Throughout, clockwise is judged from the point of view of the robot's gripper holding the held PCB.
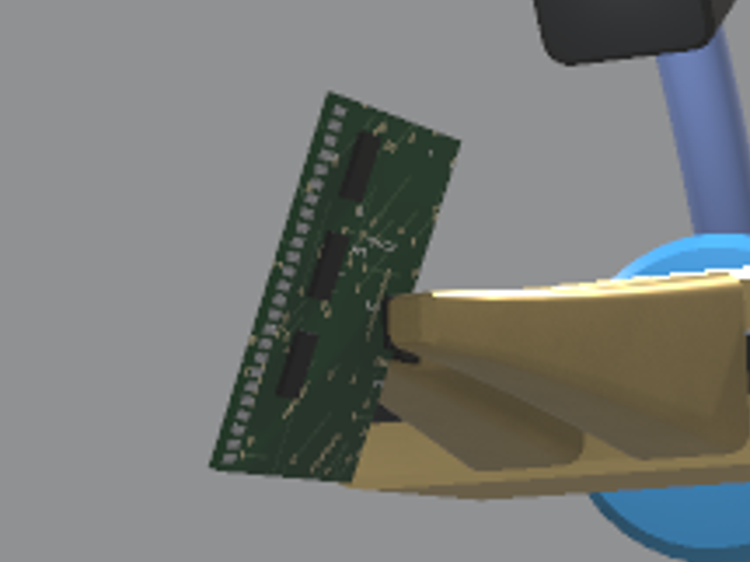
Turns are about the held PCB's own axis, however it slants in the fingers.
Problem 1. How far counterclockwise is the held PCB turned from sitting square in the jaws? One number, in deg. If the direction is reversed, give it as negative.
22

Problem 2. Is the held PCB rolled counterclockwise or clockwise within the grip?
counterclockwise
